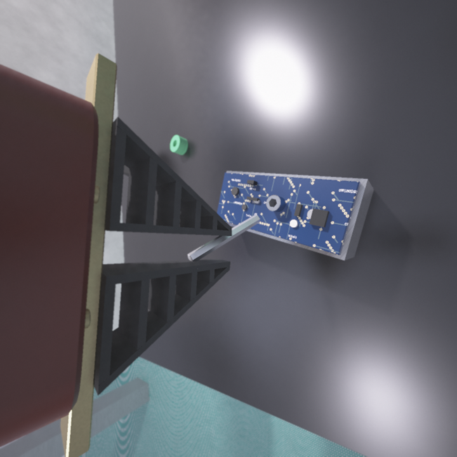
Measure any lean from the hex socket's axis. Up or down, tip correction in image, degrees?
Down 32°
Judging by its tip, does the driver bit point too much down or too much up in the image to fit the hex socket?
up
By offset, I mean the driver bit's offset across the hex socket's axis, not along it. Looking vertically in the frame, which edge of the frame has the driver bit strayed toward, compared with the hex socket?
The bottom edge
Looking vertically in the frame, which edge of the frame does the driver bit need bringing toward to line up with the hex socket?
The top edge
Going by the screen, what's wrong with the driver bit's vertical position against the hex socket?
It's low
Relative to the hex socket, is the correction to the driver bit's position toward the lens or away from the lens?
Toward the lens
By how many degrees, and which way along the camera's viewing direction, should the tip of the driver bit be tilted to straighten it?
9° away from the camera
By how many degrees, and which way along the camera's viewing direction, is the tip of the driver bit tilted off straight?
9° toward the camera
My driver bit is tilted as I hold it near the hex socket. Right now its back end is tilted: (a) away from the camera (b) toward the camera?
a
